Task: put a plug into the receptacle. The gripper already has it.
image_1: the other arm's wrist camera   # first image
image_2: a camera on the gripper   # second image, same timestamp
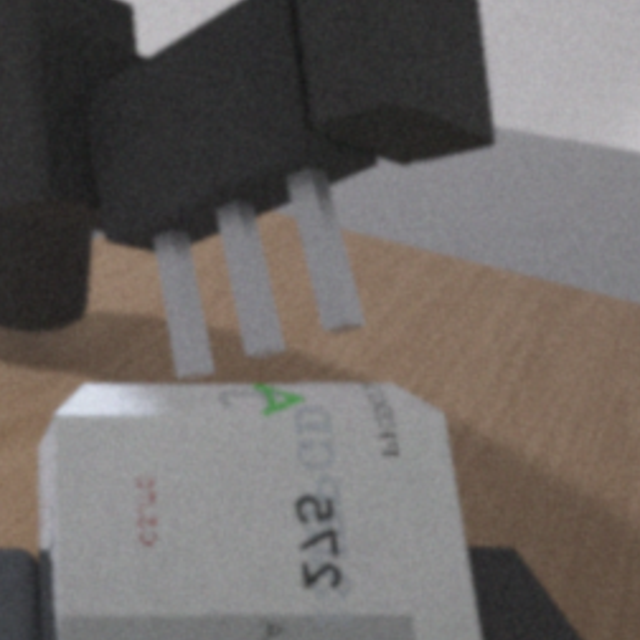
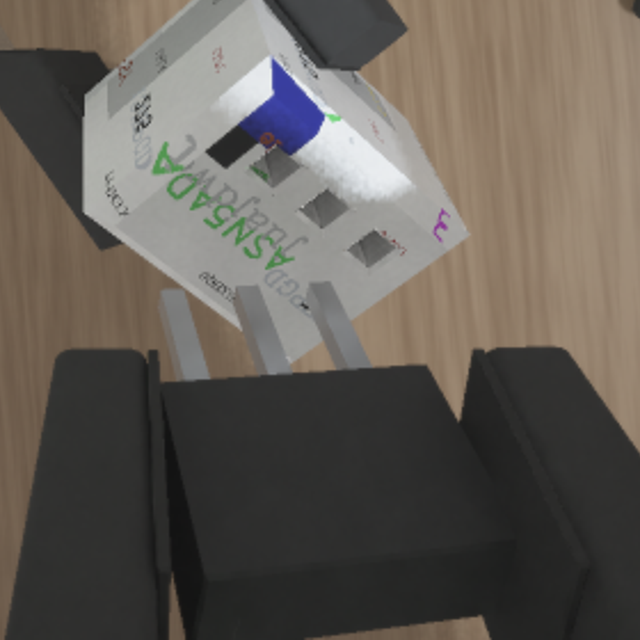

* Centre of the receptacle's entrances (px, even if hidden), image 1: (138, 407)
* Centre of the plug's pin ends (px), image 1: (265, 353)
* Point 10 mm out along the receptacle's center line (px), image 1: (131, 293)
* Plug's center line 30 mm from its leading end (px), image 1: (202, 56)
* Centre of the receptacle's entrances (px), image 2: (325, 212)
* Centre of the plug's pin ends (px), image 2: (245, 294)
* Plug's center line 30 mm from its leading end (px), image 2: (356, 592)
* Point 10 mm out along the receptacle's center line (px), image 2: (349, 281)
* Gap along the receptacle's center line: 4.3 mm
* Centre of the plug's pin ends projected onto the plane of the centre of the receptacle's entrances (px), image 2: (239, 264)
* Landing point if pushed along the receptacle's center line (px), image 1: (271, 405)

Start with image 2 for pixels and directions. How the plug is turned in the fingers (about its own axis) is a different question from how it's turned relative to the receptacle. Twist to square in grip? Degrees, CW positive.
-5.1°

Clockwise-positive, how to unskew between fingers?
-5.1°

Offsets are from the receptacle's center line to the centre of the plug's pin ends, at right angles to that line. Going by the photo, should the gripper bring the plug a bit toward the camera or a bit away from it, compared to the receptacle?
A bit toward the camera, 4.1 mm.

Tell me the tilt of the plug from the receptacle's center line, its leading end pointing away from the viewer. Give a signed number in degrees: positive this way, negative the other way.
-2.3

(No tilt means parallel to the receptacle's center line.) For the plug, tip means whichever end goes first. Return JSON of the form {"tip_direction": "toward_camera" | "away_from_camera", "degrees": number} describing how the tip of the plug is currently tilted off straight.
{"tip_direction": "toward_camera", "degrees": 2.3}

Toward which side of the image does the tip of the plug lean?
Left

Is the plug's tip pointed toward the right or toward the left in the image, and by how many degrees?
Toward the left, 6.8°

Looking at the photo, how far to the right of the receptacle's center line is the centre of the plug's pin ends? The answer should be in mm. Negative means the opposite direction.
-10.4

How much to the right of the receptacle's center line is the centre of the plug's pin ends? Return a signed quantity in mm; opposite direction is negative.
-10.4

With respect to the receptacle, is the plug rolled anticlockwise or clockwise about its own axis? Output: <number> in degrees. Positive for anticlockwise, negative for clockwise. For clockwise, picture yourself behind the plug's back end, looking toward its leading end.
39.1

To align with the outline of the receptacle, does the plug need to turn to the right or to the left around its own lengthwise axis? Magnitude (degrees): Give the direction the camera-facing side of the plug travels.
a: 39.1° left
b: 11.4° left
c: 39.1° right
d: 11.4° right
c

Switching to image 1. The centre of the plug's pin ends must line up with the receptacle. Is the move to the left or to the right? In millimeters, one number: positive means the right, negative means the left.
-11.1

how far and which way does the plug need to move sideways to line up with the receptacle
11.1 mm left
